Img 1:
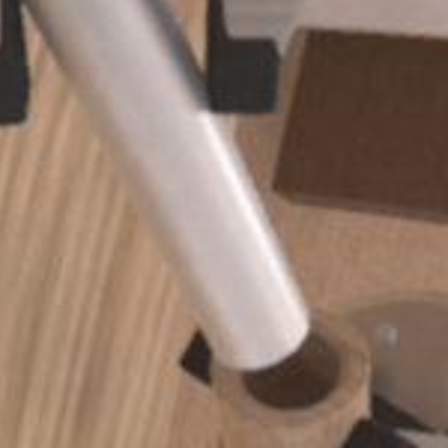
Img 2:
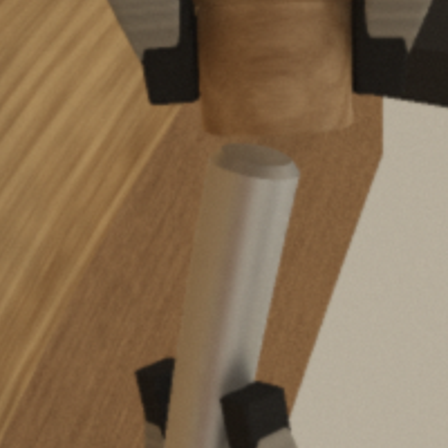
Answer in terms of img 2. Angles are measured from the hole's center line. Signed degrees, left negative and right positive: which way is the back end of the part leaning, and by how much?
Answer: -14°
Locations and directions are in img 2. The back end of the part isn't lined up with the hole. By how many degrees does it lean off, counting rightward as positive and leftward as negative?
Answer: -14°
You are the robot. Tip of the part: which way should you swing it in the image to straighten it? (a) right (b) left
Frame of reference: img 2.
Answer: b
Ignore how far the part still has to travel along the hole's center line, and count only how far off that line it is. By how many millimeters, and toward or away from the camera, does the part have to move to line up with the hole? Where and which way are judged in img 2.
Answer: 1.7 mm toward the camera.
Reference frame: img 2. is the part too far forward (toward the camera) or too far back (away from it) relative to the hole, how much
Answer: too far back, 1.7 mm
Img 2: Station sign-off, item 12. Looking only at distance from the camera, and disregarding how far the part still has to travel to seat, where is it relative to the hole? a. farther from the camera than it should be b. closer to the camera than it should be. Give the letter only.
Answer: a
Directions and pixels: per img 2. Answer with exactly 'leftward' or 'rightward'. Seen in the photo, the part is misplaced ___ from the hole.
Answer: leftward
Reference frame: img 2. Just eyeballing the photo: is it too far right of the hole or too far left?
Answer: It's too far left.
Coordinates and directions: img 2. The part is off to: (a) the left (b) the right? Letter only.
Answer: a
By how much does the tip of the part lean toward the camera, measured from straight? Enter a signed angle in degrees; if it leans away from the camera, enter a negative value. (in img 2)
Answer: 7°
